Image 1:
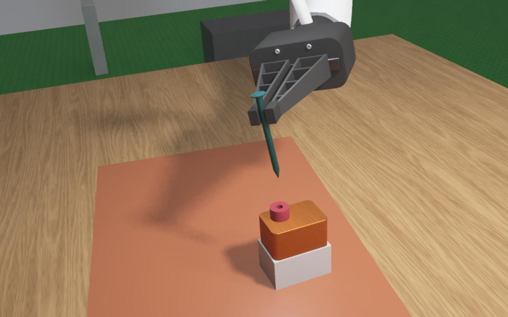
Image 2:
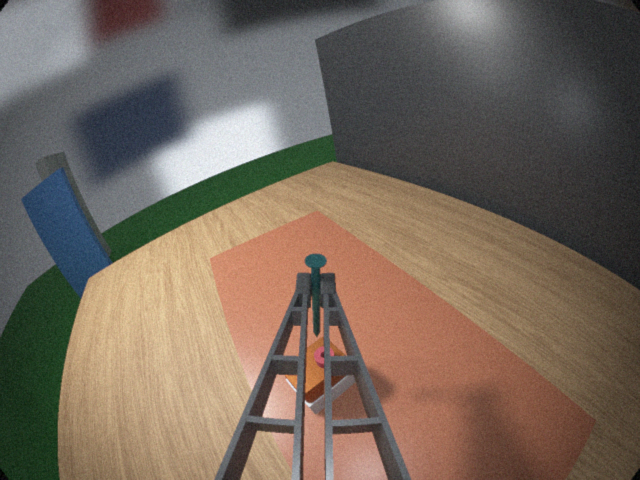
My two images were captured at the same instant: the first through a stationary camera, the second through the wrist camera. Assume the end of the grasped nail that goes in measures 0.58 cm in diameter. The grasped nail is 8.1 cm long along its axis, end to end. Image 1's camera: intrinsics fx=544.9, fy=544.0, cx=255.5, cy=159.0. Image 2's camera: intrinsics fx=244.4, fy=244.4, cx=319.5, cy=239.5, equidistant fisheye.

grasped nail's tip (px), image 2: [316, 337]
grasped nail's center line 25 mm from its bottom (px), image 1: [272, 152]
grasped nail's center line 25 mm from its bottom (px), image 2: [316, 318]
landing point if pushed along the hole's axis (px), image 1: [279, 206]
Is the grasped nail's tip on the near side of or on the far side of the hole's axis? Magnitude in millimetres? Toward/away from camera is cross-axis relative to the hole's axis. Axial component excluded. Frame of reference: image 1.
0 mm
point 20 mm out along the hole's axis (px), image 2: [319, 343]
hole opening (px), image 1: [279, 206]
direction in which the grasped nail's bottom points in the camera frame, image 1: [0.23, 0.88, 0.41]
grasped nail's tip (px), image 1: [278, 177]
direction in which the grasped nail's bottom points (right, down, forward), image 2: [0.00, 0.82, 0.57]
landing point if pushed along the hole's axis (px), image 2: [323, 354]
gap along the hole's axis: 31 mm
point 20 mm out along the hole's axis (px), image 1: [278, 188]
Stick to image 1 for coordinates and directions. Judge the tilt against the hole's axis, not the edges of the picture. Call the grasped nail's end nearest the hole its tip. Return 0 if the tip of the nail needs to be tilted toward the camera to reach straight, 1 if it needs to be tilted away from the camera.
1
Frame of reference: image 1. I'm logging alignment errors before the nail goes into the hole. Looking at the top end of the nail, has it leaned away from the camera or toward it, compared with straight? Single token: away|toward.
away
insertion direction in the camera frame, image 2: [0.17, 0.81, 0.56]
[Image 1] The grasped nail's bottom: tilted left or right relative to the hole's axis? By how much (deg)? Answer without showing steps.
10° right
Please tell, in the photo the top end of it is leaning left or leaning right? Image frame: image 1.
left
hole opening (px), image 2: [323, 354]
